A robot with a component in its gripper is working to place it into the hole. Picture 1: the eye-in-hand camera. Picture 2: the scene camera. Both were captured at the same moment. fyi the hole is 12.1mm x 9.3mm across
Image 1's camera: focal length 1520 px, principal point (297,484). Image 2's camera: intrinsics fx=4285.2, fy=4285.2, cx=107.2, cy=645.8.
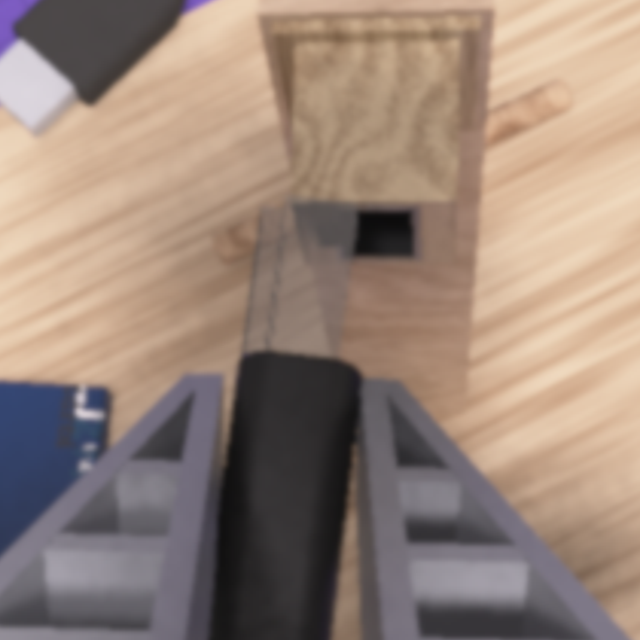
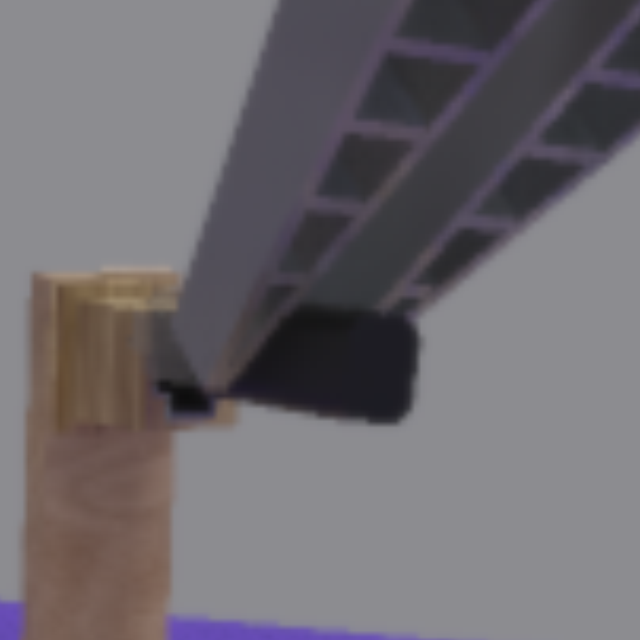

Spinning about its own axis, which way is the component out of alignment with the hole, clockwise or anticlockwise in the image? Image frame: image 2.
It's out clockwise.
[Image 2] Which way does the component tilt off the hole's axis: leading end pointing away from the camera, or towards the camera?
away
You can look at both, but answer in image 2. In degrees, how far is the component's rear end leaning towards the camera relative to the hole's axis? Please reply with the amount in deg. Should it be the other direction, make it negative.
5
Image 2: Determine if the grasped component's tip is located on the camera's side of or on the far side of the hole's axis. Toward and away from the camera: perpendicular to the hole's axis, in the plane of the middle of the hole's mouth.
camera's side
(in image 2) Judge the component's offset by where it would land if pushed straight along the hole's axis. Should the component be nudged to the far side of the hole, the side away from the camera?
Yes
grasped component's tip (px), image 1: (320,221)
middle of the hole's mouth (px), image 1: (376,234)
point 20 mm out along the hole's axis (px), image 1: (373,434)
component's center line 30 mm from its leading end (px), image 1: (280,534)
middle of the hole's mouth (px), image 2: (192,369)
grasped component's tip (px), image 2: (166,333)
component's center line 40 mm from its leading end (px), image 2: (340,362)
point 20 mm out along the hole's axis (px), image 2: (289,384)
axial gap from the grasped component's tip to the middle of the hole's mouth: 0.7 mm
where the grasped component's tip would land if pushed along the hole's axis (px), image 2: (163,333)
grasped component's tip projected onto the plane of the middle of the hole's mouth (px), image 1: (320,214)
